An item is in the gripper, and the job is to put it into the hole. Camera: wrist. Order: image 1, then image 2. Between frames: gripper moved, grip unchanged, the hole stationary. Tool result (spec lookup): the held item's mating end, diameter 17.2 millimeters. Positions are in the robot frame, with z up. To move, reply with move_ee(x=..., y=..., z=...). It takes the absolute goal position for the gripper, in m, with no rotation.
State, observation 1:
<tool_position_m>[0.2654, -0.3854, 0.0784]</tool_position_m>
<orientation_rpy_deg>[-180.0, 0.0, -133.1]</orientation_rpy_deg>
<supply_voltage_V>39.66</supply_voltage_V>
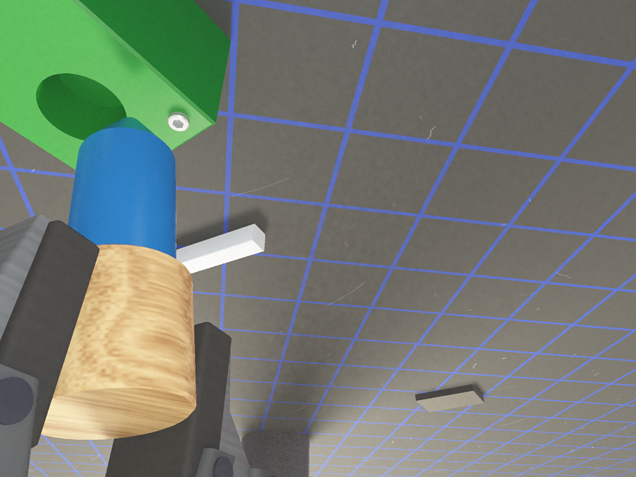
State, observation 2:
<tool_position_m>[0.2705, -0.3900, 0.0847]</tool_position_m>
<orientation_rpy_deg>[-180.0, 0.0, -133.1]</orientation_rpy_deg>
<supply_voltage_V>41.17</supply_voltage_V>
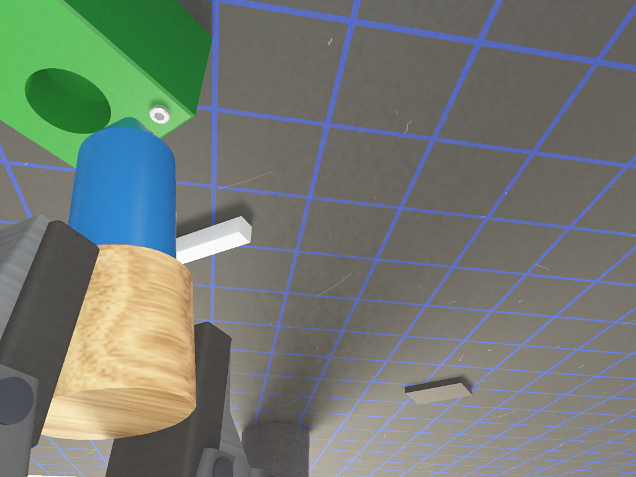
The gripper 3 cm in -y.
move_ee(x=0.2705, y=-0.4200, z=0.0847)
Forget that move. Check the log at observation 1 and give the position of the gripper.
[0.2654, -0.3854, 0.0784]
